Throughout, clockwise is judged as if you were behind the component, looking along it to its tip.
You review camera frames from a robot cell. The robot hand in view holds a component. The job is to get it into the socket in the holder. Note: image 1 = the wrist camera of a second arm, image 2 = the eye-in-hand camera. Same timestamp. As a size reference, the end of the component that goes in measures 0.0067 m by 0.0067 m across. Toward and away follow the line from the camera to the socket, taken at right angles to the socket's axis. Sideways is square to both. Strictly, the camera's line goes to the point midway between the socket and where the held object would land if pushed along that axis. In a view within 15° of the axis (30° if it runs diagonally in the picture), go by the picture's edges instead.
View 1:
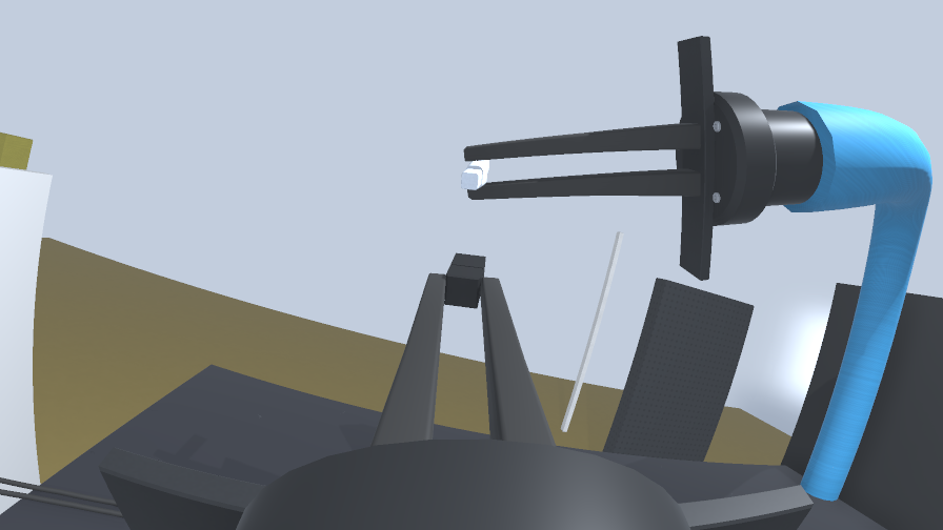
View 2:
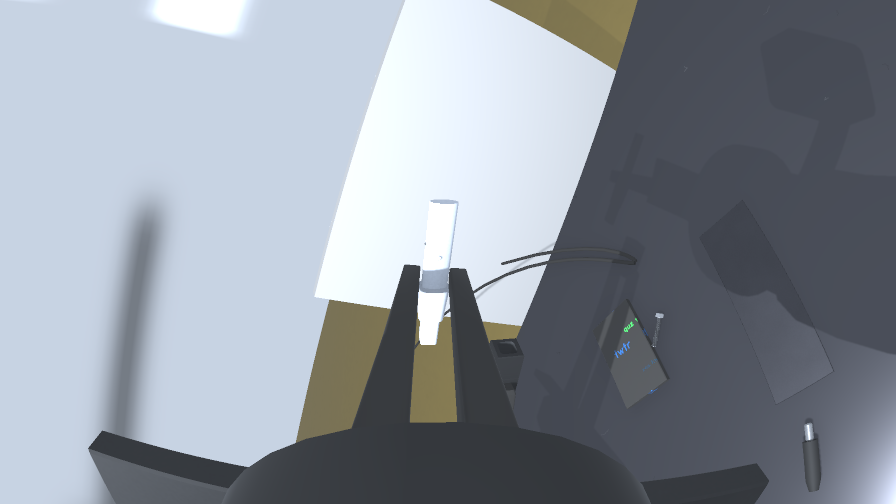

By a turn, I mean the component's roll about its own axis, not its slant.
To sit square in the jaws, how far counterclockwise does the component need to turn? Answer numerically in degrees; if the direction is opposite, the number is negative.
-9.6
